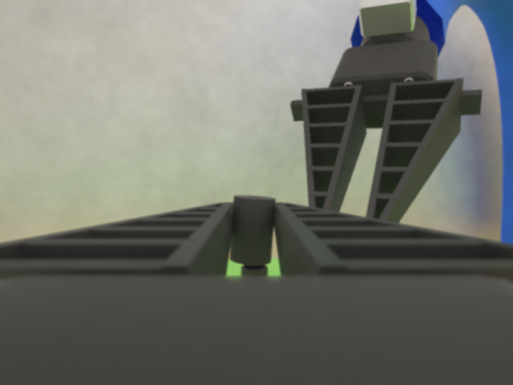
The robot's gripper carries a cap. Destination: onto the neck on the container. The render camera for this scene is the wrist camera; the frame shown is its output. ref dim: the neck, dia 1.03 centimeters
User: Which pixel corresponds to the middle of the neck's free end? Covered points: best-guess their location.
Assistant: (254, 266)
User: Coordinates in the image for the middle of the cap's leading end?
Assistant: (250, 260)
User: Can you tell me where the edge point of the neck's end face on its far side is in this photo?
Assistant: (254, 263)
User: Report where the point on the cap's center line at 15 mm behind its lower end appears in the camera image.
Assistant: (253, 220)
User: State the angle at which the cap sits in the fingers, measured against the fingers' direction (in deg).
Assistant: 95
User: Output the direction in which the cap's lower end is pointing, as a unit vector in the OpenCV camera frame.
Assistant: [-0.07, 0.99, 0.08]
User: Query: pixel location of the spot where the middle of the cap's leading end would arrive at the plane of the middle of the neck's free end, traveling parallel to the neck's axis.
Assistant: (250, 268)
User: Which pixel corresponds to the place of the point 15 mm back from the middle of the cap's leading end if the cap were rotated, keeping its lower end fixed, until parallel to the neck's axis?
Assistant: (250, 220)
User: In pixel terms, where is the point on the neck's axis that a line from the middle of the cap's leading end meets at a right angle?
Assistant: (254, 258)
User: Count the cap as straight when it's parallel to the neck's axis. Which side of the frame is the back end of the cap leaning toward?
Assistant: Right
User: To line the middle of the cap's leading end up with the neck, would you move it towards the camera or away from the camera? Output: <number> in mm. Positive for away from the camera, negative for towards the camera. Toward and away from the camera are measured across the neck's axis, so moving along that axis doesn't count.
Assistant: 2.7
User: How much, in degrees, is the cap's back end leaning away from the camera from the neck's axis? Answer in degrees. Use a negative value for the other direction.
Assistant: 1
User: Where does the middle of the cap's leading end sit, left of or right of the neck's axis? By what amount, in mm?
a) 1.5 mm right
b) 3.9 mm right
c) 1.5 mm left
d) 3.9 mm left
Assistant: c
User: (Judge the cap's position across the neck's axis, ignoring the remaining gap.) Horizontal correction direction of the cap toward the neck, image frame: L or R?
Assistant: R
